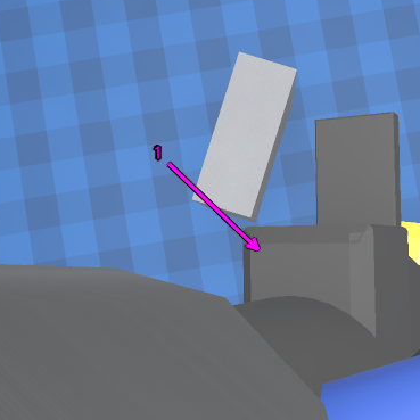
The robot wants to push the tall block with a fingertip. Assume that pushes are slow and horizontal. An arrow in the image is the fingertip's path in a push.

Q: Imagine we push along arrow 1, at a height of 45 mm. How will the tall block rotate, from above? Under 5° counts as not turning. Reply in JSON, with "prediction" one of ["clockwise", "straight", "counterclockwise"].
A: {"prediction": "counterclockwise"}
